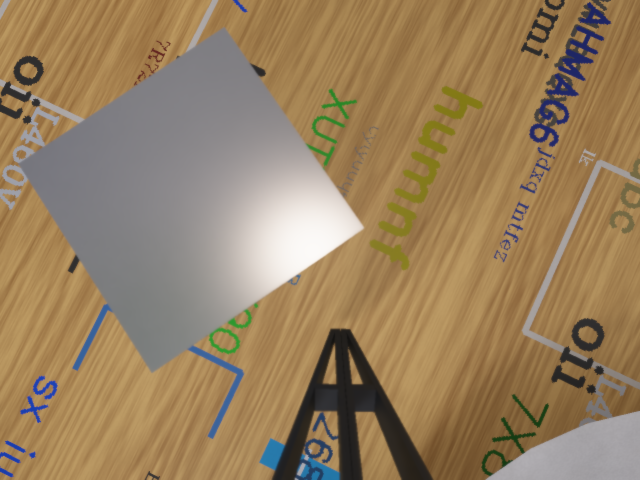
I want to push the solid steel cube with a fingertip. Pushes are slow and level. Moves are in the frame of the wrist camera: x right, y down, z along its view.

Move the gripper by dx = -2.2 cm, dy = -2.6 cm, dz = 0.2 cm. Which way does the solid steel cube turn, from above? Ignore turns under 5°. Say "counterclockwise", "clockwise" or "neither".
neither

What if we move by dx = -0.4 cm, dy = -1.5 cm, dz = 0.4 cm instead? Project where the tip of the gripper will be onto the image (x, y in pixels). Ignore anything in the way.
(329, 291)

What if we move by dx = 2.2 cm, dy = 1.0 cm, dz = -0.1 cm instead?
(402, 361)
